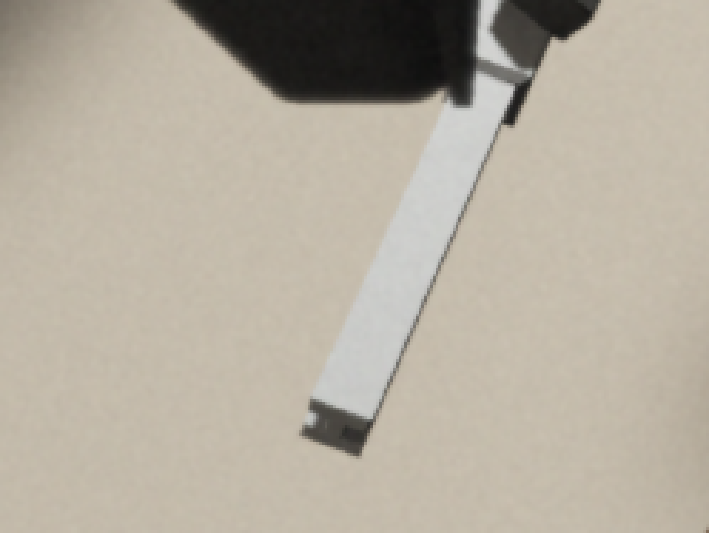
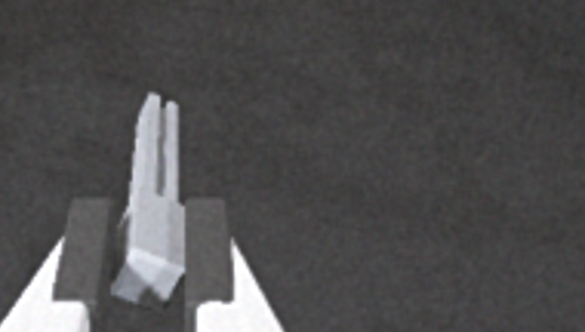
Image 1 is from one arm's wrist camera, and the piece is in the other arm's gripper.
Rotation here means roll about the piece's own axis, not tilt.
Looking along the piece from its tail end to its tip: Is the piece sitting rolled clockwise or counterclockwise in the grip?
clockwise
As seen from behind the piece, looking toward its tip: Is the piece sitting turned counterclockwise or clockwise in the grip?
clockwise
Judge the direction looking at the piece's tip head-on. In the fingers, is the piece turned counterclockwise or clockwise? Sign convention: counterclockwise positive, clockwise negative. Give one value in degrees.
25.2
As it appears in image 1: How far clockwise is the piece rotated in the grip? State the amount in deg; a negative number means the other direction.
-25.2
